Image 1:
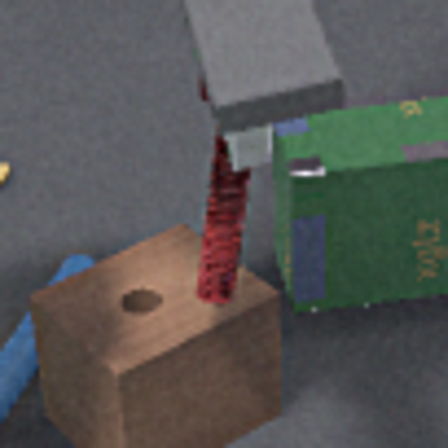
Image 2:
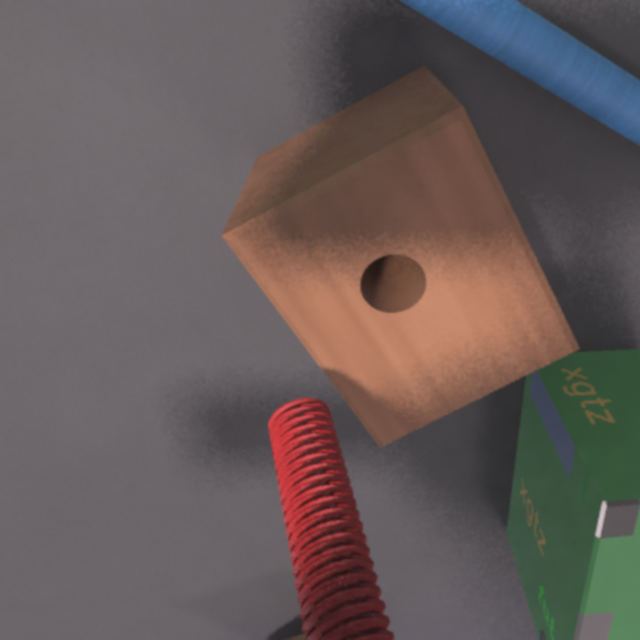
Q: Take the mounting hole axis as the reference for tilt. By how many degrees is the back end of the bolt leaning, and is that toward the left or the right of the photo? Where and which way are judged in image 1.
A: 10°, toward the right.
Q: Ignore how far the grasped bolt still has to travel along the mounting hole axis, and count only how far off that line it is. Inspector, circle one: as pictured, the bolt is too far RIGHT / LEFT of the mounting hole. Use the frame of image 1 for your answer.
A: Right
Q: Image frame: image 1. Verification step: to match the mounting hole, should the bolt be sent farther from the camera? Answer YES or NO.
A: YES
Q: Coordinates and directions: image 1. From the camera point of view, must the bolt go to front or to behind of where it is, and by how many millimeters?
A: To behind, 11.1 mm
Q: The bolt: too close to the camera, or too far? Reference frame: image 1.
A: Too close
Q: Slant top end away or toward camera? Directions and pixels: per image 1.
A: toward
